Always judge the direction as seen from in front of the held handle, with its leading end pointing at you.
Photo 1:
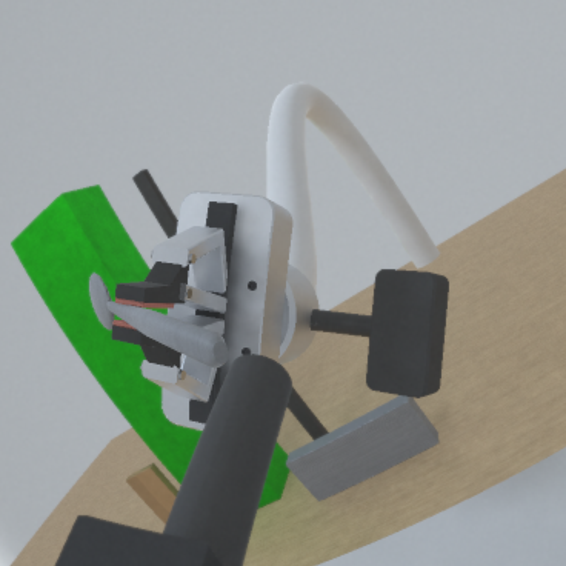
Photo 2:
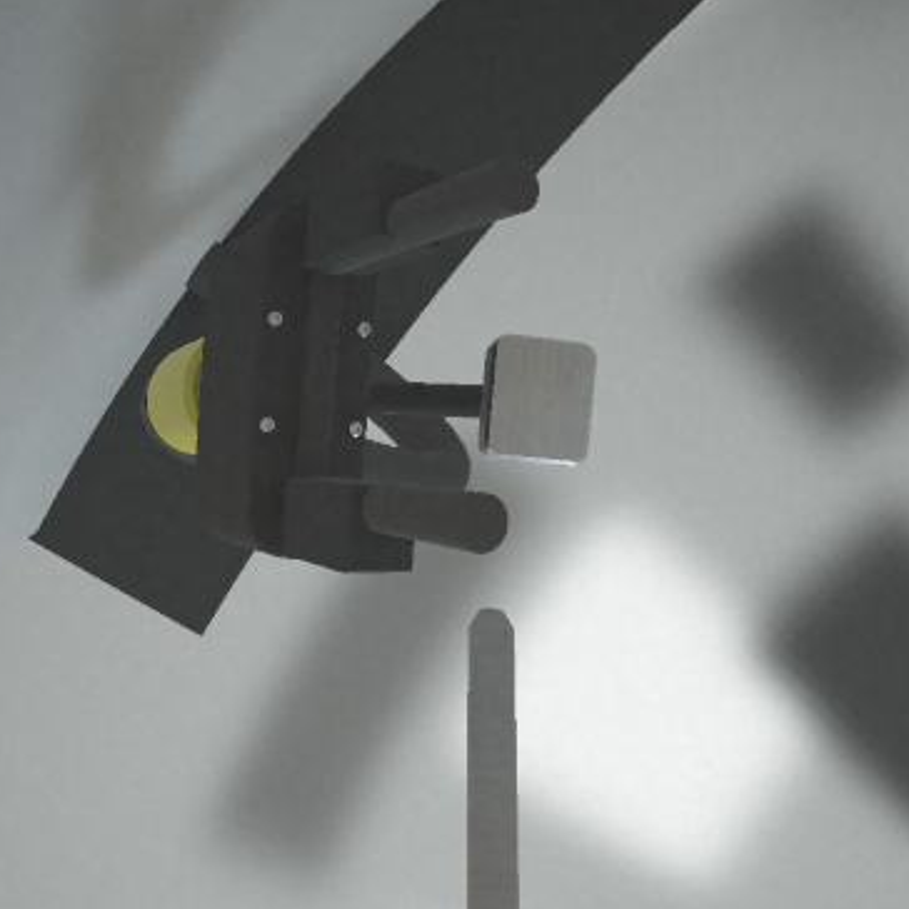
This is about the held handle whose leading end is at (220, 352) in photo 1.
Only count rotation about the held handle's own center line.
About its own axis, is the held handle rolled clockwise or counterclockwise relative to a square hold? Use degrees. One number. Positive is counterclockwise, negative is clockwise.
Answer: 21
